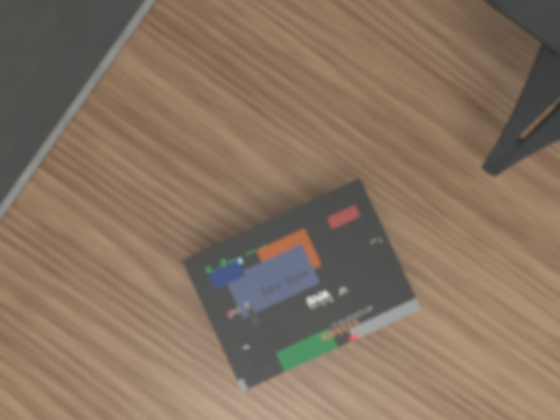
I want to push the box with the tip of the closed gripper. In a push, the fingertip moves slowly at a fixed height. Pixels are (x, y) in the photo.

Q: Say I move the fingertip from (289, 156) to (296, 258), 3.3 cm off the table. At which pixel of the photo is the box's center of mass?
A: (298, 286)

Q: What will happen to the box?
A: It slides along with almost no turn.
